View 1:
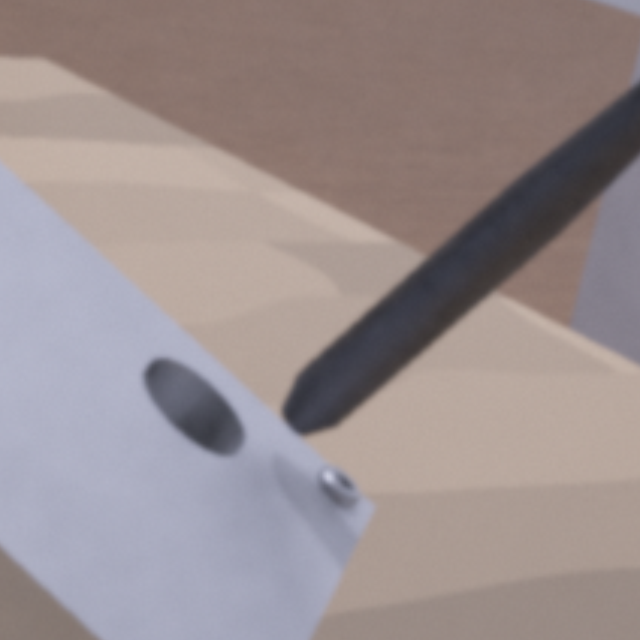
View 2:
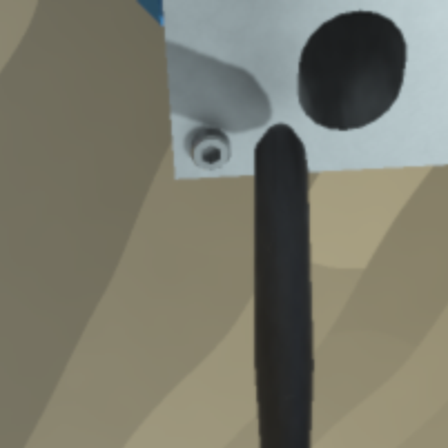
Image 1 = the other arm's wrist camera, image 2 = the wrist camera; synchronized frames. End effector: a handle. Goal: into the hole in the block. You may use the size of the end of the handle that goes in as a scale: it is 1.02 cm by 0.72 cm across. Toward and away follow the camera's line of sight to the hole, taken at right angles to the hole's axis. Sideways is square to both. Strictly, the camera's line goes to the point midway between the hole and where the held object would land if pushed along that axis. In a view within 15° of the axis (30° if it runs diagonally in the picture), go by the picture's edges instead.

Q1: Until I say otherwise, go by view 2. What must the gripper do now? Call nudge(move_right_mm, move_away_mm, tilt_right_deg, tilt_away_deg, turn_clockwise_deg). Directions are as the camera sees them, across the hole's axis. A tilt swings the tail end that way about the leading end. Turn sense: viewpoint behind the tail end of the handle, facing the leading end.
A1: nudge(10.9, -4.3, 4, 1, 11)
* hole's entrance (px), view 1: (194,406)
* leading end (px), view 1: (294,420)
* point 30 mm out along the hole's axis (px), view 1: (363,228)
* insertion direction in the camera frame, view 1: [-0.61, 0.69, 0.38]
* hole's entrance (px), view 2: (351,74)
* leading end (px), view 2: (280,142)
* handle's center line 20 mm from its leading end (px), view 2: (282,249)
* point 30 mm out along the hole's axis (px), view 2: (377,236)
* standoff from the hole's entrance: 4.8 mm
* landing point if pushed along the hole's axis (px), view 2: (278,118)
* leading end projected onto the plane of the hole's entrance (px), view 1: (268,446)
